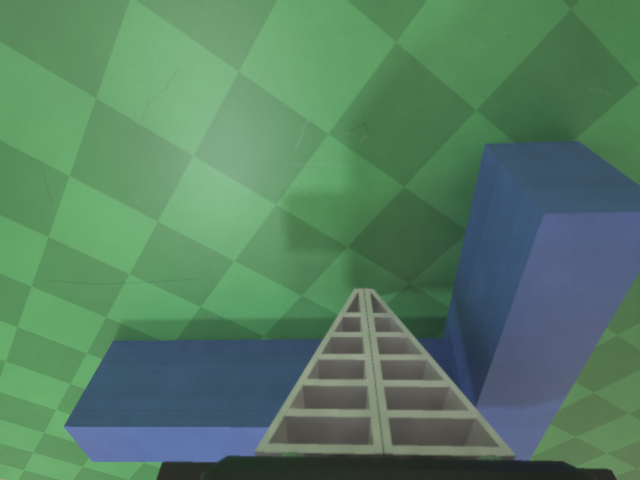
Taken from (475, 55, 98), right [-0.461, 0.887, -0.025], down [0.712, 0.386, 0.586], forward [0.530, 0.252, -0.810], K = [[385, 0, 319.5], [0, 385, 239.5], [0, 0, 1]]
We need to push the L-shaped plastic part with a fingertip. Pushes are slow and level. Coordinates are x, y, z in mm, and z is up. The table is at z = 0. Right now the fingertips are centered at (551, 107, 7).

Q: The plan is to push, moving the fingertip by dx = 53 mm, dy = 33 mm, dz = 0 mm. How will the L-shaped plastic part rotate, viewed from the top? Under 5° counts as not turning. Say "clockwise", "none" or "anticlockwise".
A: none

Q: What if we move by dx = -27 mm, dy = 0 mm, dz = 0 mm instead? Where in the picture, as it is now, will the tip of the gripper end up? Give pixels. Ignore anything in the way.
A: (410, 245)
